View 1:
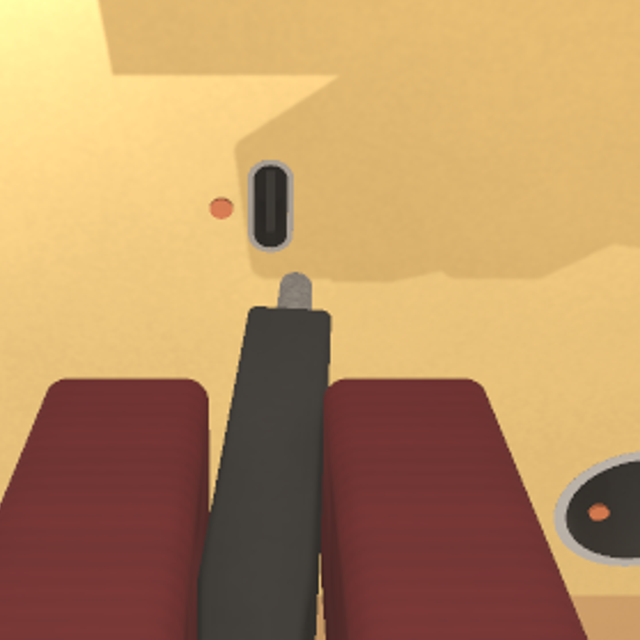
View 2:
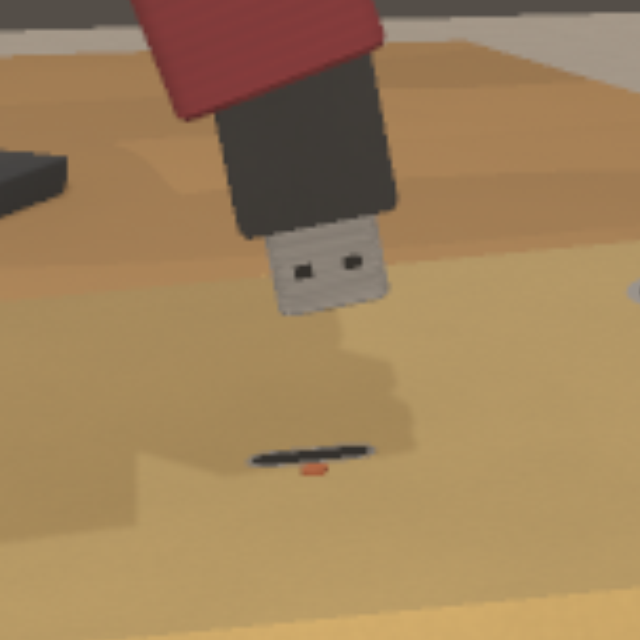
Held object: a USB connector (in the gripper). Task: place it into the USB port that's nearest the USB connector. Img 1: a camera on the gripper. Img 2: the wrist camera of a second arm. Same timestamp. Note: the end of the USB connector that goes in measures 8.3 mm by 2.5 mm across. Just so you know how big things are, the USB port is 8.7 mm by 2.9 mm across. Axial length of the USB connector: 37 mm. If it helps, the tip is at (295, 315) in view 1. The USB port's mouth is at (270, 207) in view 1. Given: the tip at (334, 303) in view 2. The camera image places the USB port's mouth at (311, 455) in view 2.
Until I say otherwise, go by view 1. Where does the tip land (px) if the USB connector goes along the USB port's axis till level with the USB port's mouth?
(292, 233)

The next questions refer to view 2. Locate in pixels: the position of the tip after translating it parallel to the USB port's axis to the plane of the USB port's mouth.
(346, 444)

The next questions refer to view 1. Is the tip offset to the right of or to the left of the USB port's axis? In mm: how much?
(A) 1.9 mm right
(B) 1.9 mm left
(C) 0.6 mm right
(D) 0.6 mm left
A

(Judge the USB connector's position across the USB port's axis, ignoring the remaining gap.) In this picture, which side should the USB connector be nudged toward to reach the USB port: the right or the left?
It should be nudged toward the left.

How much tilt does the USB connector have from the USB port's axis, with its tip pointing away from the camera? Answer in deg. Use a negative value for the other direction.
6

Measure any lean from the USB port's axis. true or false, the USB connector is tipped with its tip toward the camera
false

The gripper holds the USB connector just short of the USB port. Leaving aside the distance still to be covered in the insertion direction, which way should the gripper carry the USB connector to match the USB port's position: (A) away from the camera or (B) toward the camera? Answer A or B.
B

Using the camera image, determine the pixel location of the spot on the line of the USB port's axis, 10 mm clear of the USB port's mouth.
(271, 280)

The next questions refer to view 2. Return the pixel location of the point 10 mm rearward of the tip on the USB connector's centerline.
(309, 175)

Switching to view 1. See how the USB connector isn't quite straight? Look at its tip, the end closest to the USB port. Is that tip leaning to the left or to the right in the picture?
Right

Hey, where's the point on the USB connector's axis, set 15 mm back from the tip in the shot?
(280, 448)
